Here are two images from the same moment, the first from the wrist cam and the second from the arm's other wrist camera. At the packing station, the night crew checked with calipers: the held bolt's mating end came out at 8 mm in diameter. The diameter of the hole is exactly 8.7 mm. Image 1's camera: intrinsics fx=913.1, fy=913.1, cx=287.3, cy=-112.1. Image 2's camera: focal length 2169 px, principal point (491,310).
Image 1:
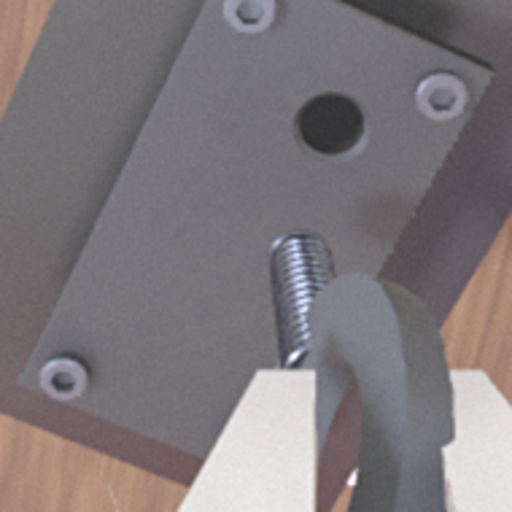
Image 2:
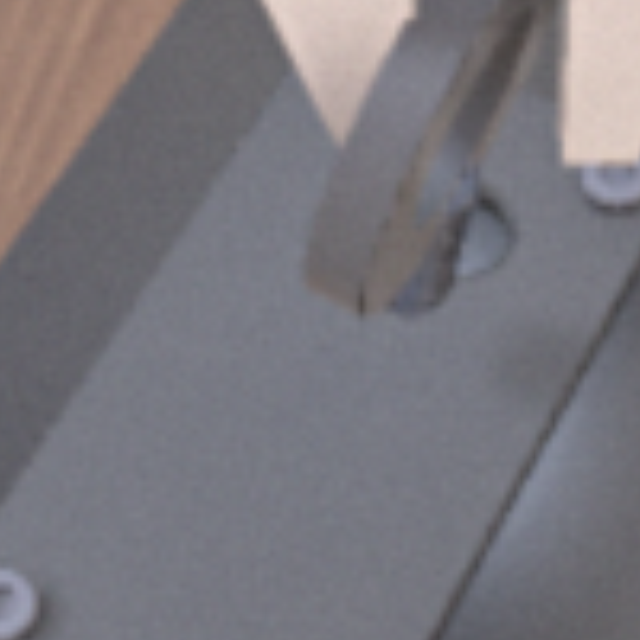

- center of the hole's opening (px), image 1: (332,128)
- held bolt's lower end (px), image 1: (299,255)
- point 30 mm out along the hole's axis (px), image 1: (345,271)
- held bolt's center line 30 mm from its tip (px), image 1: (335,468)
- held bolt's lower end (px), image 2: (407,275)
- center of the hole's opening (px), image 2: (462,227)
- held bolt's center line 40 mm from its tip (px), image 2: (462,28)
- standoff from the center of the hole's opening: 11.5 mm
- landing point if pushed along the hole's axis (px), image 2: (408,335)
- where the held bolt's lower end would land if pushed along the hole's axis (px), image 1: (298,203)
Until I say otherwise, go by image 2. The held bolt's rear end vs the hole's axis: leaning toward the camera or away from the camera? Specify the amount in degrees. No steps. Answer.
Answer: toward, 2.4°
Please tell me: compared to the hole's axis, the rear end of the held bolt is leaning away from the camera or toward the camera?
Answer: toward
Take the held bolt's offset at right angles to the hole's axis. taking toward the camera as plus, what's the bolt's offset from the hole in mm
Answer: +11.0 mm
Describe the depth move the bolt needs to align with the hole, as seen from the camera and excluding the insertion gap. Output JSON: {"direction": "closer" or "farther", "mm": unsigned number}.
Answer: {"direction": "farther", "mm": 11.0}
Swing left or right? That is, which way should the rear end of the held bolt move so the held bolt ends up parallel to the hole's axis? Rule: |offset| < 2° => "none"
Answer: left
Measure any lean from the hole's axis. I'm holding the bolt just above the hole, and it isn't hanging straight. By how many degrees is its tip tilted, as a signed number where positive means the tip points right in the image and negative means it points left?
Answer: -5.8°
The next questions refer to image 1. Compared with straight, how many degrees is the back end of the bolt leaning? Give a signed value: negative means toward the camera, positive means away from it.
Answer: +2.6°
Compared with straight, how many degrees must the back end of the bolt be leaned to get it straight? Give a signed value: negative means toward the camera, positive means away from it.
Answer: -2.6°
